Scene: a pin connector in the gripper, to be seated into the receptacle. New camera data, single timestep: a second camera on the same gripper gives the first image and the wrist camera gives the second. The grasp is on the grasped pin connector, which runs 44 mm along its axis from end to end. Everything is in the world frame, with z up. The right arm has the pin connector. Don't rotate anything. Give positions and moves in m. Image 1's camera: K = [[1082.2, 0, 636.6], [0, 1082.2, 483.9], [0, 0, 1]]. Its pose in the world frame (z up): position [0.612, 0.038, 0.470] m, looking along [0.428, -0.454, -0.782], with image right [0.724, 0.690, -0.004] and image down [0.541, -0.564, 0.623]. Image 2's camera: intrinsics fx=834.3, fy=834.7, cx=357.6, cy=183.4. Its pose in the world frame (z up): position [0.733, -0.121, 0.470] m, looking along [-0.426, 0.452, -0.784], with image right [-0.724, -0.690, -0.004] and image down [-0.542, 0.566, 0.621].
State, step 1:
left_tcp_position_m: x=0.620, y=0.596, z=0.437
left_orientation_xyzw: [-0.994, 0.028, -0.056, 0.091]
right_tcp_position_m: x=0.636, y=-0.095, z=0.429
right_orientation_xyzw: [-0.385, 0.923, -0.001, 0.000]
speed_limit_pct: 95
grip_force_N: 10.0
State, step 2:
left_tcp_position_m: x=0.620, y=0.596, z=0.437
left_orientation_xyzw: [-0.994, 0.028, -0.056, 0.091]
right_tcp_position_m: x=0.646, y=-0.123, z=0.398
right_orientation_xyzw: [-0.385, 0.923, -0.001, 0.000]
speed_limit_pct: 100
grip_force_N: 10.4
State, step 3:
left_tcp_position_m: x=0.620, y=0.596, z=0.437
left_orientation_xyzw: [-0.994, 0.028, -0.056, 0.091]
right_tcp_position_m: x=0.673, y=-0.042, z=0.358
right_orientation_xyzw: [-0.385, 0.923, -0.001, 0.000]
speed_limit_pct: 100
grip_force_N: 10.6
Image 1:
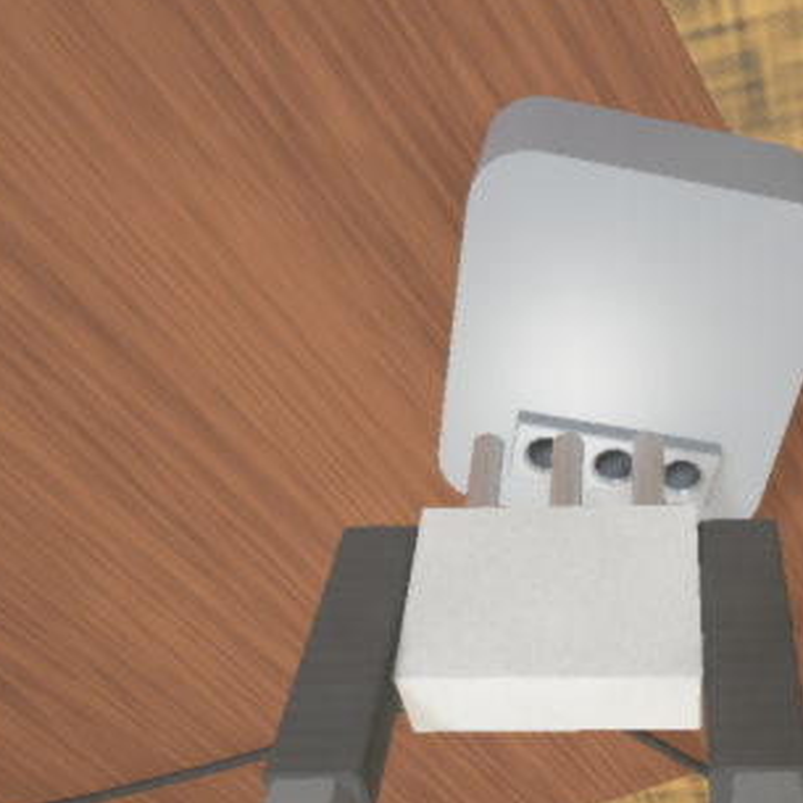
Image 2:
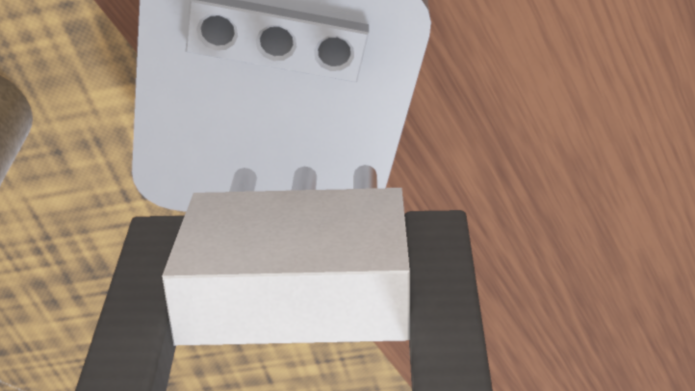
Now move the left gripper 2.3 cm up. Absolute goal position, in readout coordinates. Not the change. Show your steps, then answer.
Now at x=0.620, y=0.596, z=0.437
Move by x=0.000, y=0.000, z=0.023
x: 0.620 + 0.000 = 0.620
y: 0.596 + 0.000 = 0.596
z: 0.437 + 0.023 = 0.460
=> x=0.620, y=0.596, z=0.460
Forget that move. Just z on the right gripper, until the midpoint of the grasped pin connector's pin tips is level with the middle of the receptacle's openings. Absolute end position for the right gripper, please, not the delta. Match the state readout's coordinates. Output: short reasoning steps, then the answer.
Now at x=0.673, y=-0.042, z=0.358
Move by x=0.000, y=0.000, z=-0.019
x: 0.673 + 0.000 = 0.673
y: -0.042 + 0.000 = -0.042
z: 0.358 - 0.019 = 0.339
=> x=0.673, y=-0.042, z=0.339
